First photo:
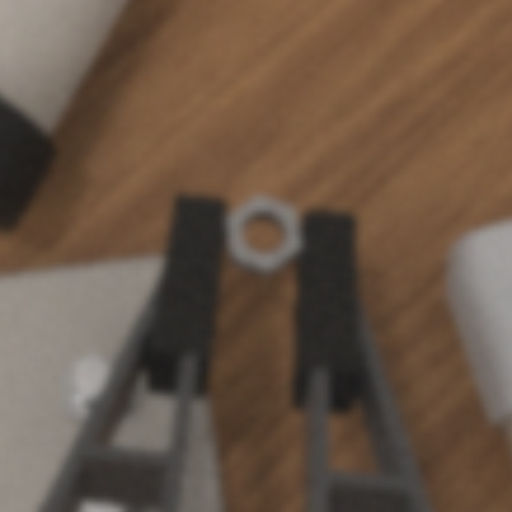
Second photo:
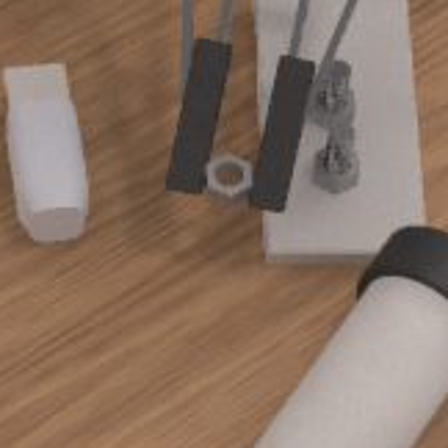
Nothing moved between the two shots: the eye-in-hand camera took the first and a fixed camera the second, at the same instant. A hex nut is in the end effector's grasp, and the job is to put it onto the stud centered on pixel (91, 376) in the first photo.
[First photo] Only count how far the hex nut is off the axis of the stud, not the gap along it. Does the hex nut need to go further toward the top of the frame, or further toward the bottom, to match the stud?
Further toward the bottom

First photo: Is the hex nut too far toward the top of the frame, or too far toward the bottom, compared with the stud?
Too far toward the top

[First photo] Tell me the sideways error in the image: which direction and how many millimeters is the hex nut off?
Right, 23.1 mm
